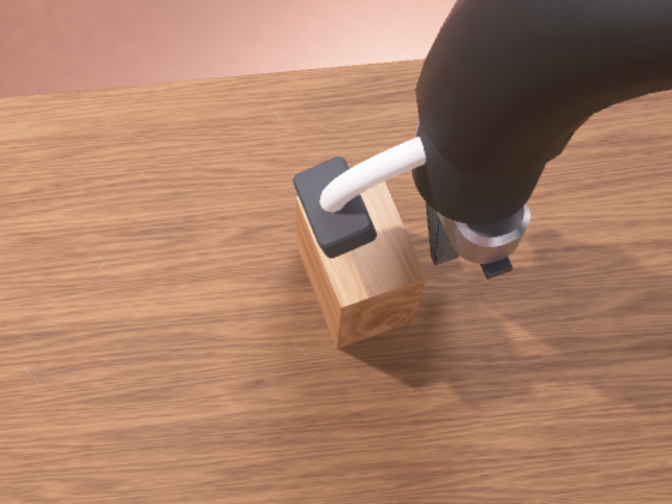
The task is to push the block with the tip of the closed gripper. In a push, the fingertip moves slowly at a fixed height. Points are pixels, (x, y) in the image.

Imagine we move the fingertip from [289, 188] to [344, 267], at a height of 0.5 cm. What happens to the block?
It slides along with almost no turn.
